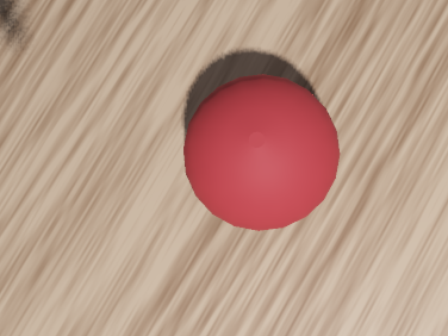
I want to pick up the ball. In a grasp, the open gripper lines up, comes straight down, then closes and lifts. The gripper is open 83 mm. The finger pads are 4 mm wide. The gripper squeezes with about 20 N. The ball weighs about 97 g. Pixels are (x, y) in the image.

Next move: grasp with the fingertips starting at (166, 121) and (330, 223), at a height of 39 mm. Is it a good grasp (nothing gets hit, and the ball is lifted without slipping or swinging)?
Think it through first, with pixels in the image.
Way in: clear.
The fingers overlap it by 27 mm from their tips.
Width at the pads: 62 mm
Once gripped, the pads press on it about 20° from head-on.
Weight: about 97 g
Center of mass: (261, 152), 11 mm horizontally from the middle of where it's gripped
The pads can hold that.
Answer: Yes
